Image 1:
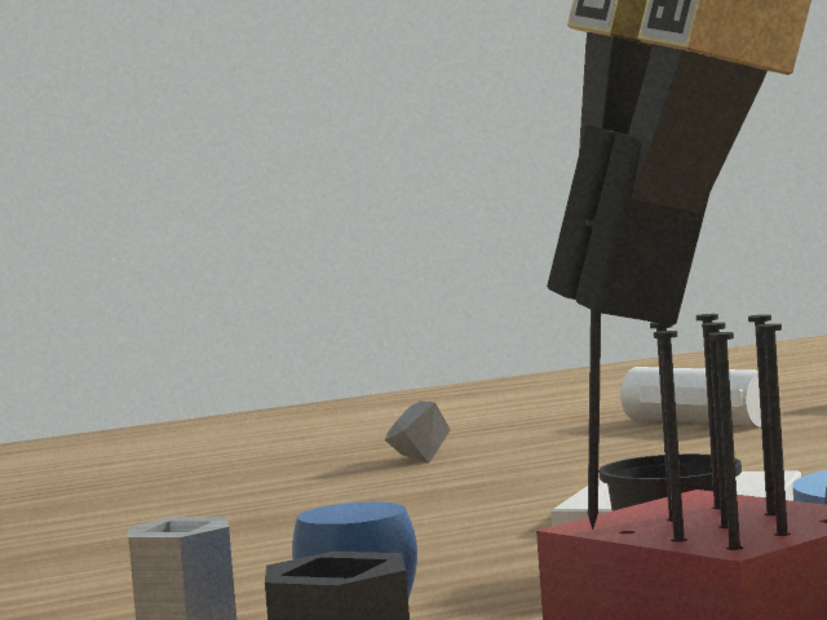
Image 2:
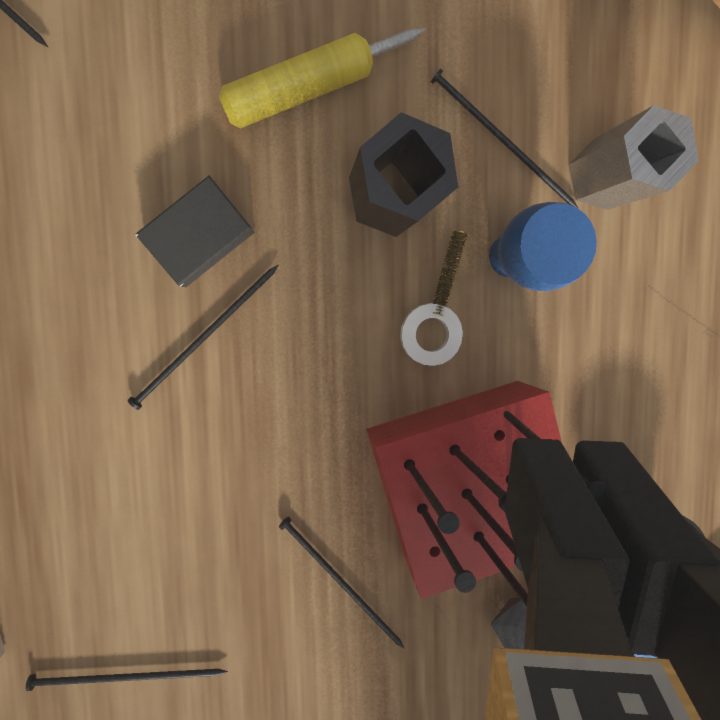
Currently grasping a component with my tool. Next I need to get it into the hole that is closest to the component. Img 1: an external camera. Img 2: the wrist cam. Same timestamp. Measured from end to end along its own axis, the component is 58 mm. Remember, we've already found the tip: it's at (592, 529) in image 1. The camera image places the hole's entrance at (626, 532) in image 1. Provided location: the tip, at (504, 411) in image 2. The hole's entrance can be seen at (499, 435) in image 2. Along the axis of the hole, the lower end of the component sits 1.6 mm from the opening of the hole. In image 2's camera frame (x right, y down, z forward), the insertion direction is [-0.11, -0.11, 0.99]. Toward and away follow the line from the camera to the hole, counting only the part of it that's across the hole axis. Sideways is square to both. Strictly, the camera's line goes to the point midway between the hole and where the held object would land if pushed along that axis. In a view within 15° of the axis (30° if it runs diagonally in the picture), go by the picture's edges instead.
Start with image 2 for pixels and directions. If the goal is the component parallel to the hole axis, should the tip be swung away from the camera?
No
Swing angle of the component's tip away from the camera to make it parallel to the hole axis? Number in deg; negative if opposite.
-5
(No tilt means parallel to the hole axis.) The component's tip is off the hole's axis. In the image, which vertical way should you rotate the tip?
Down
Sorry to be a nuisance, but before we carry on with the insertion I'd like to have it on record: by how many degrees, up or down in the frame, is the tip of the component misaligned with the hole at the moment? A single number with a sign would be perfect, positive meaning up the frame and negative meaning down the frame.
+5°
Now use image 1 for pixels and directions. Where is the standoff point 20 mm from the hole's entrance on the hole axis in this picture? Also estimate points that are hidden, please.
(619, 427)
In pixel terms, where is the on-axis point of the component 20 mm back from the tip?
(594, 425)
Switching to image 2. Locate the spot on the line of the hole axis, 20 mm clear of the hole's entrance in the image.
(531, 456)
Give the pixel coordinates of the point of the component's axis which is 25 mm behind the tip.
(533, 437)
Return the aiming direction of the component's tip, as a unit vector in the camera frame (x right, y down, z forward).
[0.01, -0.13, 0.99]
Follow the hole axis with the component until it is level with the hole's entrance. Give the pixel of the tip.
(501, 410)
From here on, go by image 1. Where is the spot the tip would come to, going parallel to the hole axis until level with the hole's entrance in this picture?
(593, 537)
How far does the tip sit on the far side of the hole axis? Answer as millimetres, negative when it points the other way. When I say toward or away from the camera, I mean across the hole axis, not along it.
-3.0
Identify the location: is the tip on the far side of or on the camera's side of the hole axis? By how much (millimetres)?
3.0 mm to the camera's side
